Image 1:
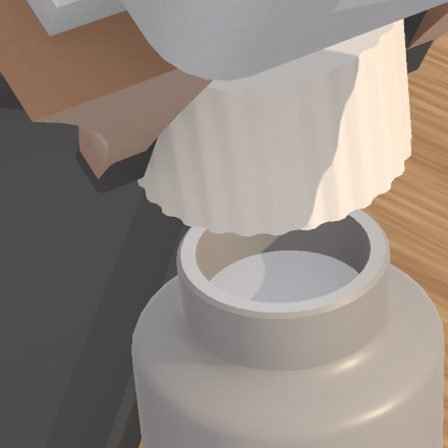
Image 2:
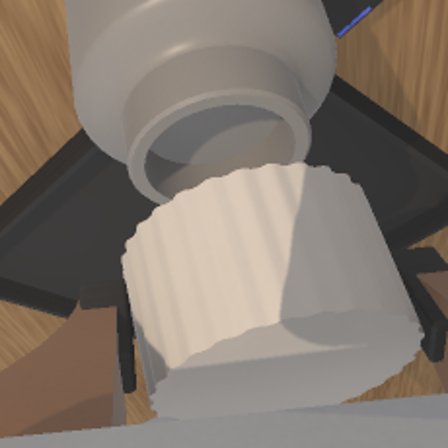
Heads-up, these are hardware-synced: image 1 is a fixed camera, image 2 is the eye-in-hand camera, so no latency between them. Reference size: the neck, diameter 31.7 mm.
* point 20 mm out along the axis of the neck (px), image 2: (241, 256)
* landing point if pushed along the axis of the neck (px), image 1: (278, 251)
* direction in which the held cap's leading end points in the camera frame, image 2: [-0.17, -0.84, 0.51]
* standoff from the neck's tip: 18 mm
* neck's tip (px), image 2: (219, 159)
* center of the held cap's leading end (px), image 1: (273, 150)
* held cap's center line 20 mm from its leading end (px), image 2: (278, 357)
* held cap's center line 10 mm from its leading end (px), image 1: (265, 92)
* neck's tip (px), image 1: (282, 249)
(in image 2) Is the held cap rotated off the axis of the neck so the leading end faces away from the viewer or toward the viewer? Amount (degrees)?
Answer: toward, 1.1°
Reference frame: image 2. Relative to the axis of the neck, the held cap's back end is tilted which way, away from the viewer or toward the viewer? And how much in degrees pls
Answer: away, 1.1°
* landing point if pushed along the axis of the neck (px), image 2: (224, 158)
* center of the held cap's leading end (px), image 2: (243, 244)
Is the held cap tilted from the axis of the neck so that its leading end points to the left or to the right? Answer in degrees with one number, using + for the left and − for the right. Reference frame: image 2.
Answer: 3.9
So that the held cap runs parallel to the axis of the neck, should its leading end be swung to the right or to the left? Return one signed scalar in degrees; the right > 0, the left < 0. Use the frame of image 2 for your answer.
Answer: 3.9
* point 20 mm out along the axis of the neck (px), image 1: (277, 135)
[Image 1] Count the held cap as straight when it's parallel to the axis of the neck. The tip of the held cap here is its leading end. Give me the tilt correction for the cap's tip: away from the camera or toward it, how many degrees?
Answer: Toward the camera, 1.9°
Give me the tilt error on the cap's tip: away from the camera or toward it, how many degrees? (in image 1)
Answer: Away from the camera, 1.9°
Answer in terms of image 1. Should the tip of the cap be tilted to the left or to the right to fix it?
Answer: The tip should be tilted to the left.
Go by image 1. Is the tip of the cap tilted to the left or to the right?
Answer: The tip is tilted to the right.
